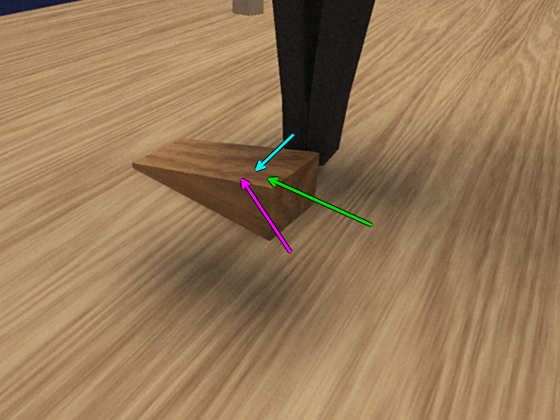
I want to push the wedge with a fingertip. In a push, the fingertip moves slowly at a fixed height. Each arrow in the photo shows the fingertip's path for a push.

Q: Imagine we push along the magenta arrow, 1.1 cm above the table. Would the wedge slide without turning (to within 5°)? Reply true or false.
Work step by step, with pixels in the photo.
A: The push goes from (289, 251) to (242, 180).
In the photo, it goes mostly up.
The center of mass is at (237, 177).
The push's line passes through the center of mass.
Pushing up, through the center of mass, slides it with almost no turn.
Answer: true
